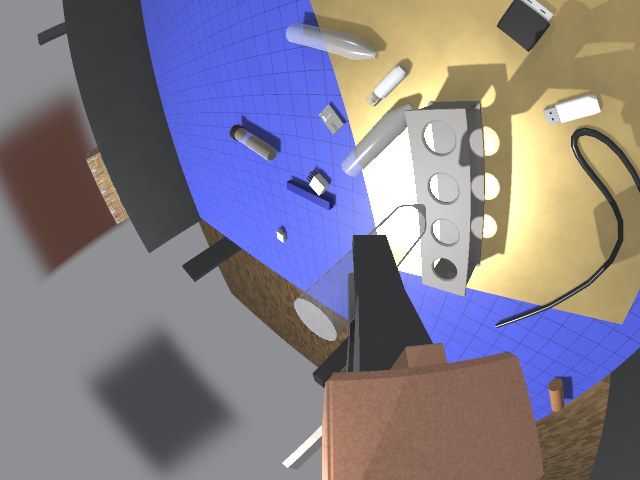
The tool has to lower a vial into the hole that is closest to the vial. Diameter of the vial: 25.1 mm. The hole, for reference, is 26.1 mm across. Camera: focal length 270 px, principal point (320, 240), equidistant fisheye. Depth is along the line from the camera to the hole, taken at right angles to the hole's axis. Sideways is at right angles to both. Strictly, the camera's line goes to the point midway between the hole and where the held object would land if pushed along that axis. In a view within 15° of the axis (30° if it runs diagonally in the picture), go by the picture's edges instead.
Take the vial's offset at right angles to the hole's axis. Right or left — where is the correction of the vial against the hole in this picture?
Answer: Right

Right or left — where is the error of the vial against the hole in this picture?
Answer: Left

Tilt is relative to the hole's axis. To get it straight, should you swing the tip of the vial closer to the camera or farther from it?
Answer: closer
